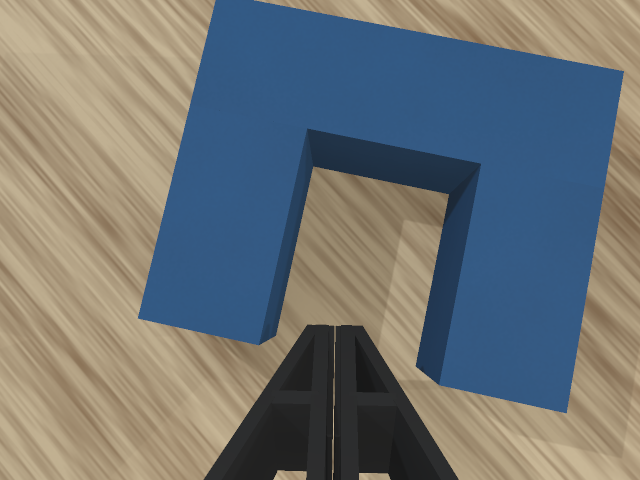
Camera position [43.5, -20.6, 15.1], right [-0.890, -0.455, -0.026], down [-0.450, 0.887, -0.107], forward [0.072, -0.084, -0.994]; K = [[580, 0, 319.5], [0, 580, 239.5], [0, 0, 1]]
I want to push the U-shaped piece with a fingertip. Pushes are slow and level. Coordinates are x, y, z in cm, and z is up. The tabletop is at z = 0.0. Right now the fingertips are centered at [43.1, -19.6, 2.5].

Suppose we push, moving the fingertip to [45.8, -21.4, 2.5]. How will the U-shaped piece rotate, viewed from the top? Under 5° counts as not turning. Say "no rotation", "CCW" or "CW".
CW

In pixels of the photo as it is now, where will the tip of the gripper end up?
[259, 222]

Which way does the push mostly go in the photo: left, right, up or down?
up

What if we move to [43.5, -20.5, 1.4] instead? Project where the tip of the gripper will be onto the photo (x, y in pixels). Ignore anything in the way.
[334, 306]

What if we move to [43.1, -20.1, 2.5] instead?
[345, 330]
